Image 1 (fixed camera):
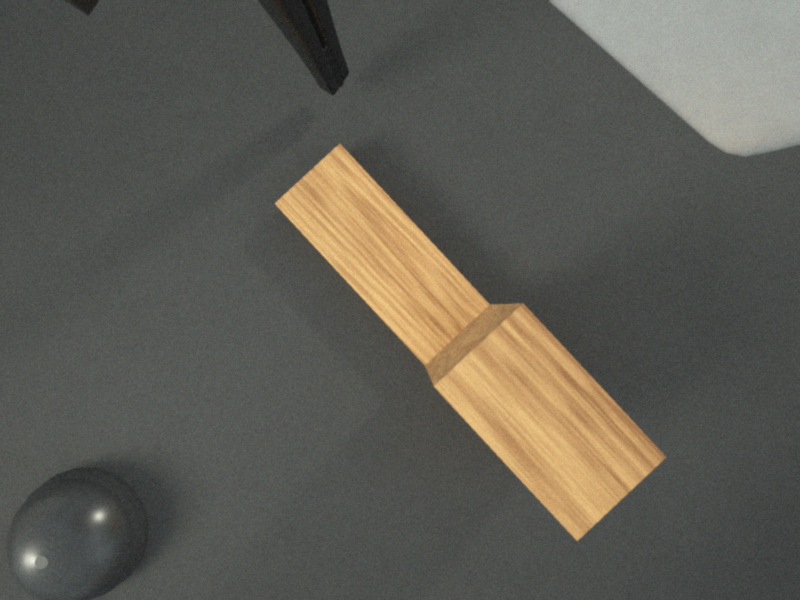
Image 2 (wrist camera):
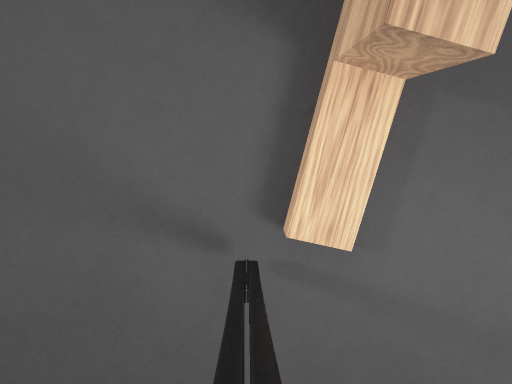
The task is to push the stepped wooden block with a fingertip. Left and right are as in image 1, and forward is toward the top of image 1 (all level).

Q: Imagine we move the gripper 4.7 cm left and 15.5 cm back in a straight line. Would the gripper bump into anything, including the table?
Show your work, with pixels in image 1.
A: Path of the gripper's tip: [335, 81] to [211, 483]
Height above the table: 1.0 cm to 1.0 cm
After 3.1 cm, a finger hits the stepped wooden block at [309, 172].
Answer: Yes.
